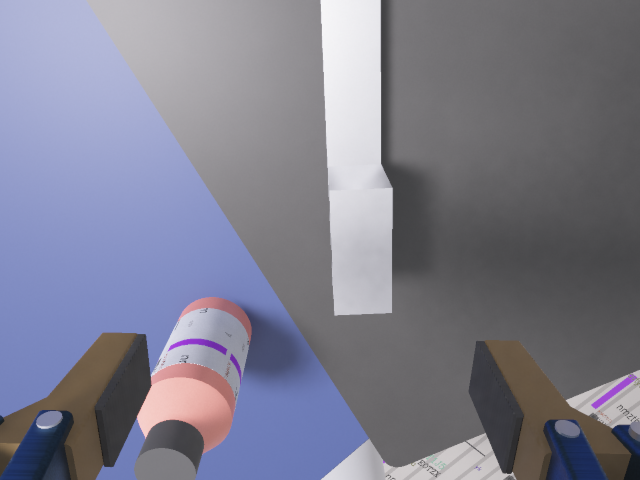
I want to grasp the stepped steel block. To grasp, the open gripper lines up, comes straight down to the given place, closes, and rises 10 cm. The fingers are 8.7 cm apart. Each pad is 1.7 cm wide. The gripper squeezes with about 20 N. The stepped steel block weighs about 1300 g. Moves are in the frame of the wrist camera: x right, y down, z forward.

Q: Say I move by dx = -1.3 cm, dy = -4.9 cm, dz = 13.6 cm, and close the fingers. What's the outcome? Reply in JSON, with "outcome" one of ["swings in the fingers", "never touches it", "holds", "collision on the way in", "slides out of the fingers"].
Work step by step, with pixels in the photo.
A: Open fingertips: (208, 207) and (372, 211)
Their height above the table: 4.2 cm
Way in: a finger hits the stepped steel block at (376, 240).
Answer: {"outcome": "collision on the way in"}
